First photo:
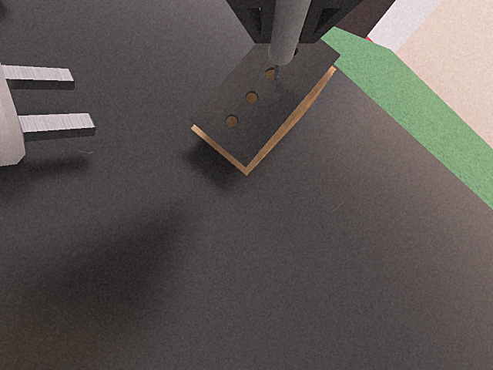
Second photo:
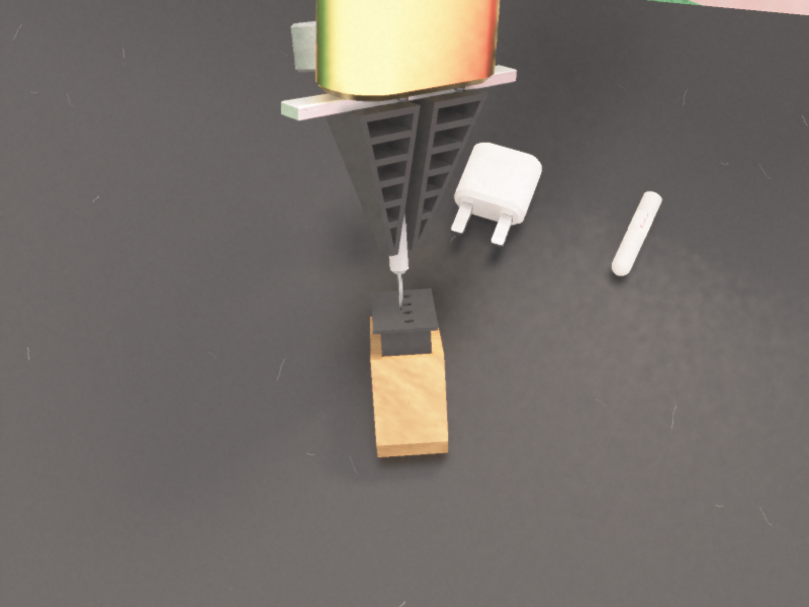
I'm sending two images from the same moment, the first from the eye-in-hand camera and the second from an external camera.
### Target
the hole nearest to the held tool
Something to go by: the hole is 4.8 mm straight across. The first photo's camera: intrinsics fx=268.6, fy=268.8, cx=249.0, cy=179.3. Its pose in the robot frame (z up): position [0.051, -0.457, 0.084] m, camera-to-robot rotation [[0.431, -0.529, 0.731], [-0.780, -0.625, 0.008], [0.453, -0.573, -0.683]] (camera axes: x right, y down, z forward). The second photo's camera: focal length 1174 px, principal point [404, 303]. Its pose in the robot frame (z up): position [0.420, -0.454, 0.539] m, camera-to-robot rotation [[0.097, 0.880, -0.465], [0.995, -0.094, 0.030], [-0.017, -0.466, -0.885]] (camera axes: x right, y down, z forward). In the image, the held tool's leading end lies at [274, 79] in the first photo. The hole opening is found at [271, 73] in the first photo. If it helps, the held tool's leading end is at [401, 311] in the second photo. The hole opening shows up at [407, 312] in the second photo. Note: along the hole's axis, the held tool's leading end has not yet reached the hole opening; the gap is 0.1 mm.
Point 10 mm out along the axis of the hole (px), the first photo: [273, 61]
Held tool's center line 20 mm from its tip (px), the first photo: [280, 55]
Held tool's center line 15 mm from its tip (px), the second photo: [400, 281]
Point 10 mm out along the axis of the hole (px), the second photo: [406, 292]
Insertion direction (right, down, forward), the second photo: [0.06, 0.95, 0.30]
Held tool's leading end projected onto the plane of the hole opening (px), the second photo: [401, 311]
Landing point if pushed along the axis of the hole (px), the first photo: [274, 80]
